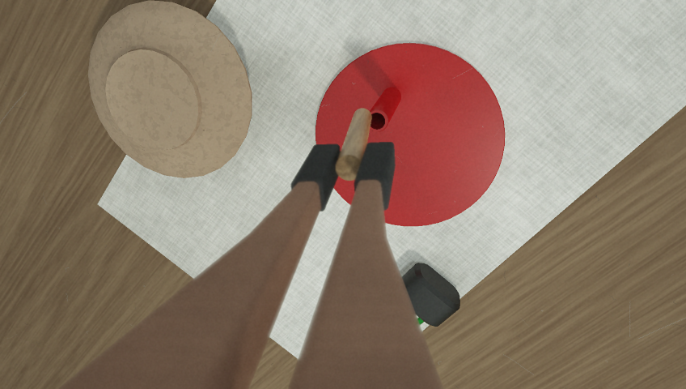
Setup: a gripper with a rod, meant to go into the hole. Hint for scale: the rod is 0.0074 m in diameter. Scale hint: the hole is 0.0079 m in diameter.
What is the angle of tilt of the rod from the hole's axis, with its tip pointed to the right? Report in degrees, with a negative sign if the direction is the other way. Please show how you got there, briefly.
Tip at [362, 117]
50 mm back along its center line: [353, 149]
If it were straight, that would be at [333, 157]
The difference has a component of 20.2 px to the right
At about 3.17 px/mm, that's 20.2 / 3.17 = 6.4 mm
Its tail end leans asin(6.4 / 50) = 7° that way, so its tip points to the left
Answer: -7
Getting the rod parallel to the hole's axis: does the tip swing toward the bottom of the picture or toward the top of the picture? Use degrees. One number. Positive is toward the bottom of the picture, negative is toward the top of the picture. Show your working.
Tip at [362, 117]
50 mm back along its center line: [353, 149]
If it were straight, that would be at [333, 157]
The difference has a component of 8.5 px toward the top of the picture
At about 3.09 px/mm, that's 8.5 / 3.09 = 2.8 mm
Its tail end leans asin(2.8 / 50) = 3° that way, so its tip points toward the bottom of the picture
Answer: -3
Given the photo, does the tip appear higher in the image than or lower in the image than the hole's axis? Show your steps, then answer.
Tip at [362, 117], hole at [376, 121]
Gap along the axis ≈ 34.3 mm
Pushed straight in, it lands at [376, 98]
Its miss has a component of 22.5 px toward the top of the picture
Scale that way ≈ 2.16 px/mm
Offset = 22.5 / 2.16 = 10.4 mm
Answer: higher
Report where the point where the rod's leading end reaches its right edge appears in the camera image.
[371, 117]
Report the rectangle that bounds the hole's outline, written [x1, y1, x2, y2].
[368, 112, 385, 129]
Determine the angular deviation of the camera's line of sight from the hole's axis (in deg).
17
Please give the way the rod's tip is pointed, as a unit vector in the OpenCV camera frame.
[0.09, -0.35, 0.93]
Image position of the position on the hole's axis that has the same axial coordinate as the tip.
[363, 142]
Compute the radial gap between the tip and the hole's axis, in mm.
10.4
